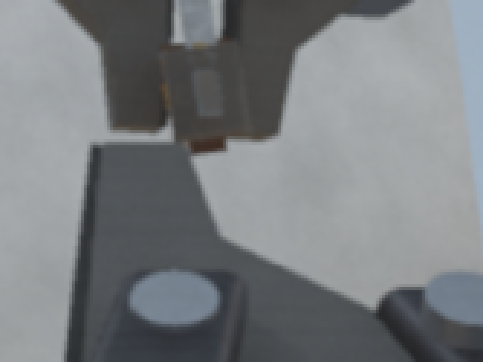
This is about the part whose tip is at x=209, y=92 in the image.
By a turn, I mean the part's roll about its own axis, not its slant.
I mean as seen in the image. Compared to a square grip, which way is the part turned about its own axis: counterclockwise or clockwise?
Counterclockwise

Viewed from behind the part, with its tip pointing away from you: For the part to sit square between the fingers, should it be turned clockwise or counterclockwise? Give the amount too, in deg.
Counterclockwise, 13 deg
